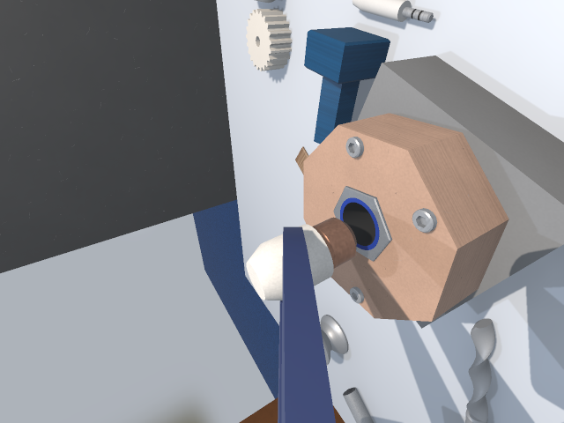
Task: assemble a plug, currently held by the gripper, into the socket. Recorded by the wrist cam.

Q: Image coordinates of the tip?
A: (346, 235)

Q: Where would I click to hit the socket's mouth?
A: (358, 224)

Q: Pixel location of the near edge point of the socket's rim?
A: (372, 217)

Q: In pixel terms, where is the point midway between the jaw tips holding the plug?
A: (290, 248)

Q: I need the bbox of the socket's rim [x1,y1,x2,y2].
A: [342, 202, 375, 245]

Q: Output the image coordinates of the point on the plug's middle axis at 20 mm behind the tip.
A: (301, 258)

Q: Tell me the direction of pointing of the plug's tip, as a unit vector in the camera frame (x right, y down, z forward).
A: [0.86, -0.36, 0.36]

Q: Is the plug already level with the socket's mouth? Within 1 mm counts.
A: No

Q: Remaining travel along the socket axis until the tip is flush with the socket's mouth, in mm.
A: 4.9 mm

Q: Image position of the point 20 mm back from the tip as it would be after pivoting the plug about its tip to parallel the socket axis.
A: (302, 255)

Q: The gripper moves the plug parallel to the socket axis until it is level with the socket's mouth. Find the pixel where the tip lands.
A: (355, 231)

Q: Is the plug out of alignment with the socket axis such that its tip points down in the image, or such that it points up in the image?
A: Up

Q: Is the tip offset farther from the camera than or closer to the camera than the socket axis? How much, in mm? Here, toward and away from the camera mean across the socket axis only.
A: 3.3 mm farther

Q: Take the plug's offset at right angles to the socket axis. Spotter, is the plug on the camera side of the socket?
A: No

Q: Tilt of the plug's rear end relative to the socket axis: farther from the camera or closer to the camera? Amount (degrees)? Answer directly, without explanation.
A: 4° farther

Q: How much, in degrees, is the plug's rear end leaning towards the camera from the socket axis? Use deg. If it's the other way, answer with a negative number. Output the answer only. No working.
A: -4

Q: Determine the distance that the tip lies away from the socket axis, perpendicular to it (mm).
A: 4.0
